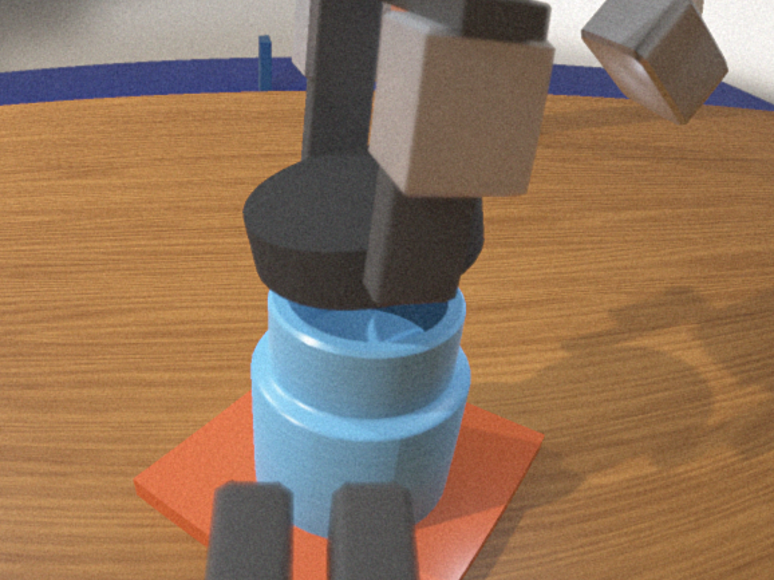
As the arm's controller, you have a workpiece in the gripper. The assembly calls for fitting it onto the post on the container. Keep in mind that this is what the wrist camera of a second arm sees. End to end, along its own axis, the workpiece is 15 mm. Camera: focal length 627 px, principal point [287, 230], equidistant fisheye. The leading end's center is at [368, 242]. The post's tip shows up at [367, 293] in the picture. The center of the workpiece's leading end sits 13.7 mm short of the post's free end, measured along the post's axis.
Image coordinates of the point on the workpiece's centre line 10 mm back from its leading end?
[363, 206]
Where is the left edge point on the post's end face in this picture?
[273, 285]
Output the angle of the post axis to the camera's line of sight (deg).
58 degrees
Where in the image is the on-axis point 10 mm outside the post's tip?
[370, 259]
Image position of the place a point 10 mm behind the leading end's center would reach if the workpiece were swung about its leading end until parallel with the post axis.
[371, 205]
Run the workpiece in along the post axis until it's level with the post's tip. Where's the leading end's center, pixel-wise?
[365, 289]
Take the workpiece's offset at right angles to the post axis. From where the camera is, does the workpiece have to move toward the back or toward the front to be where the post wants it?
front
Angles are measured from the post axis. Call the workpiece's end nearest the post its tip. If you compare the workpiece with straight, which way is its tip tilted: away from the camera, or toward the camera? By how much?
Away from the camera, 3 degrees
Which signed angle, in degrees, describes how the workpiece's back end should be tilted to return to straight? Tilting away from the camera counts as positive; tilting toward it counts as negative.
+3°
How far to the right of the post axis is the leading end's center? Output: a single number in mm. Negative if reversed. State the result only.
-1
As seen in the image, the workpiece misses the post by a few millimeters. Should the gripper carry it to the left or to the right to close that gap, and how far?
To the right, 1 mm
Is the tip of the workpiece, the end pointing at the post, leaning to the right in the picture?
Yes
